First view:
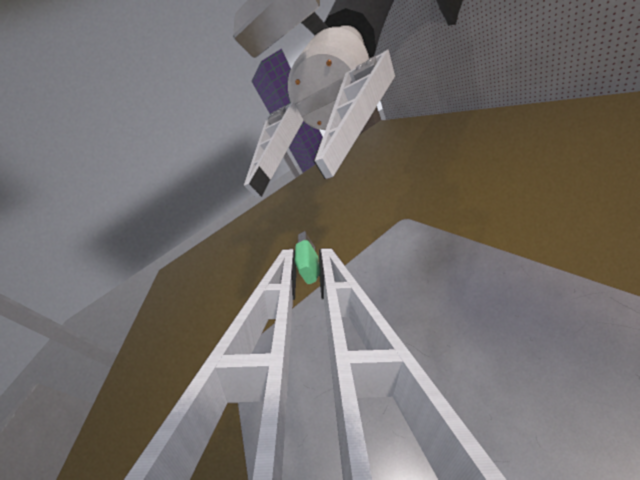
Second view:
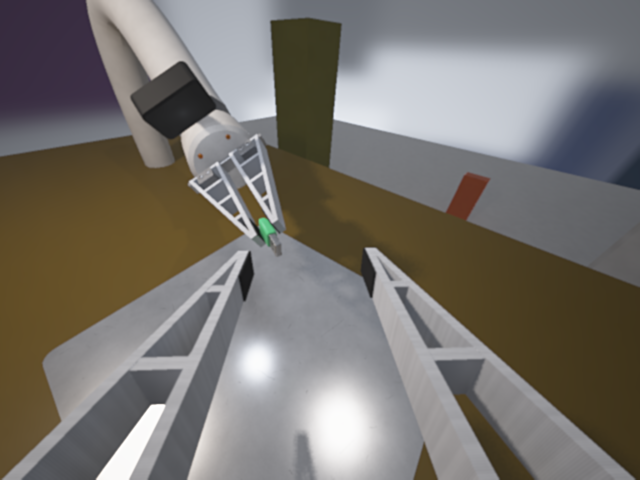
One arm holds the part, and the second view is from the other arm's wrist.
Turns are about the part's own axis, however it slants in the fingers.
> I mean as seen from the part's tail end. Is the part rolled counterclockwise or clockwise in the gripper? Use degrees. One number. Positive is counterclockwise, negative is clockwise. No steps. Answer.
+28
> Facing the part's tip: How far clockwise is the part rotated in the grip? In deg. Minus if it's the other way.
+28
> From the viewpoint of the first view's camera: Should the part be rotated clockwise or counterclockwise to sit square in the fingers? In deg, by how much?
Clockwise, 28 deg
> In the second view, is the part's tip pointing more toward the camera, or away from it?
Toward
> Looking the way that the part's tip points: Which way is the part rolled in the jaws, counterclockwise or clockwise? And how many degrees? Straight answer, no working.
Counterclockwise, 28 deg
